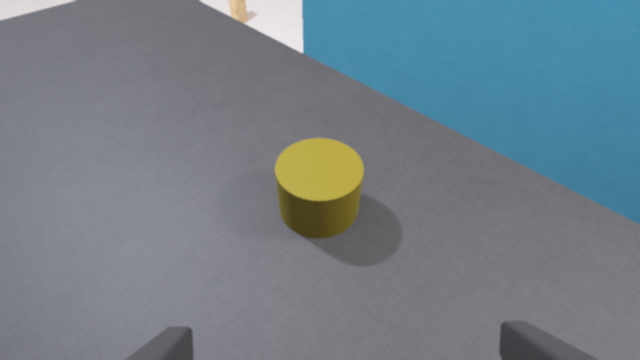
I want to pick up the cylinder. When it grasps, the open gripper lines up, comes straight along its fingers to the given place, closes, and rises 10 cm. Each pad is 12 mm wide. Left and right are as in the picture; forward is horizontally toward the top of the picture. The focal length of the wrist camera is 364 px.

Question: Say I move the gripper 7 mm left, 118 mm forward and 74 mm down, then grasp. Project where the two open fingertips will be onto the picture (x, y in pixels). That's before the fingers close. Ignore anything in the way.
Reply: [252, 196] and [385, 195]

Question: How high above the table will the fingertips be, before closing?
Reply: 43 mm

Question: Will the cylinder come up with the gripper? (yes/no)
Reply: no

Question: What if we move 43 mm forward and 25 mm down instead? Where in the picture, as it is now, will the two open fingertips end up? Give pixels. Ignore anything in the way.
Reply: [232, 257] and [442, 254]

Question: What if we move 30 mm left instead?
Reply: [83, 343] and [393, 338]

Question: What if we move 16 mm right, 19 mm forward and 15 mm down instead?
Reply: [264, 301] and [511, 297]

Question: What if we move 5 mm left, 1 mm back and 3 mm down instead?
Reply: [179, 352] and [481, 346]
